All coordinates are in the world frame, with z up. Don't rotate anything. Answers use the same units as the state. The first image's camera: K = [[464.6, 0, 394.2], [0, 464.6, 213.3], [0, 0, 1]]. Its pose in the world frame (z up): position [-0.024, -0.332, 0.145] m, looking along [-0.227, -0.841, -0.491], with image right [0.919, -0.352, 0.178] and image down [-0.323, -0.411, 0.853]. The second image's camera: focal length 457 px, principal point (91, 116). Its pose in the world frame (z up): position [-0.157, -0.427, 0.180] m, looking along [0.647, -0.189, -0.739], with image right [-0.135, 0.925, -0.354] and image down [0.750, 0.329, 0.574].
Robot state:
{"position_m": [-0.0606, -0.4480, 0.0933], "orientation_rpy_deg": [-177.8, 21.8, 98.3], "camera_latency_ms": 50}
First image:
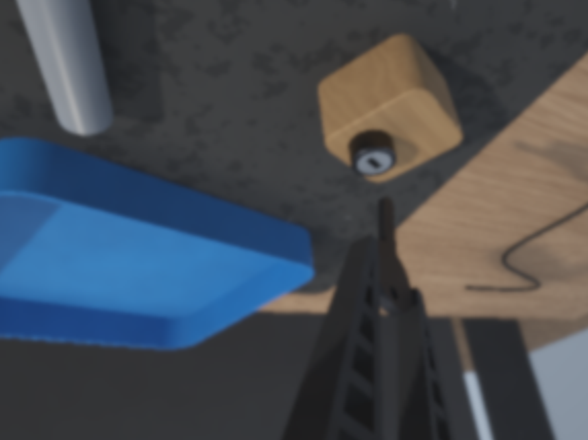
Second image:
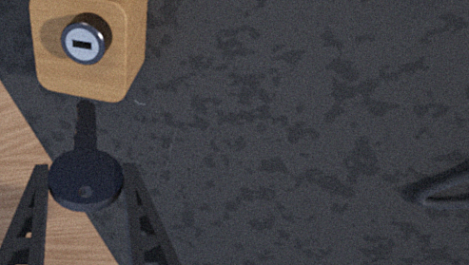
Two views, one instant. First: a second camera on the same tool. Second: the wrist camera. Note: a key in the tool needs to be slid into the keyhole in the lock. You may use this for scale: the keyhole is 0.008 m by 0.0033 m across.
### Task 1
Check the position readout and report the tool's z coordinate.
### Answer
0.0933

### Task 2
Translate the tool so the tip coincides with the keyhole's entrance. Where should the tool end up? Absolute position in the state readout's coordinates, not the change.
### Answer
[-0.0661, -0.4597, 0.0682]

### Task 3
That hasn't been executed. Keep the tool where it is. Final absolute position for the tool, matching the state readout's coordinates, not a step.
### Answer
[-0.0606, -0.4480, 0.0933]
